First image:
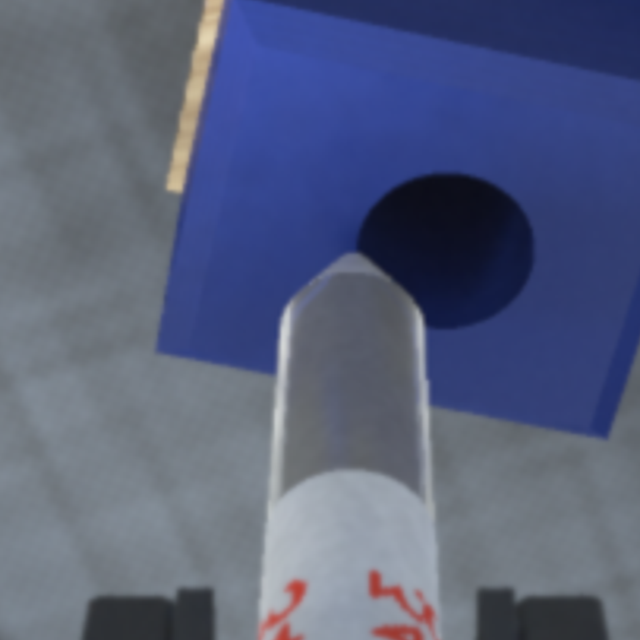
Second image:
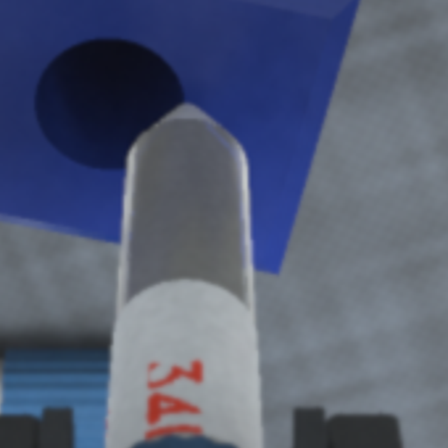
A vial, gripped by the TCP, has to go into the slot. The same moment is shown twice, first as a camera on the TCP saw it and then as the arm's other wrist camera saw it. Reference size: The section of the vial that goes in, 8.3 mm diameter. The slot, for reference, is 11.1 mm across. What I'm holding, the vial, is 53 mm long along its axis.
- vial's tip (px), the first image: (352, 267)
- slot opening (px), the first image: (445, 252)
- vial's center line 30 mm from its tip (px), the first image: (350, 591)
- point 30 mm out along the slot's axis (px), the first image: (468, 566)
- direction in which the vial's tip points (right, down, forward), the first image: [0.00, -0.40, 0.92]
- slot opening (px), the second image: (109, 105)
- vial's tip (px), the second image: (187, 116)
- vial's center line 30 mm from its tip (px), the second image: (184, 381)
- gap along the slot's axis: 1.8 mm
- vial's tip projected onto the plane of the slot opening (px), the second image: (187, 104)
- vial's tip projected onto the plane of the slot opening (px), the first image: (352, 252)
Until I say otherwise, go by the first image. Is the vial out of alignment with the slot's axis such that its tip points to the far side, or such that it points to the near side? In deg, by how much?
0°
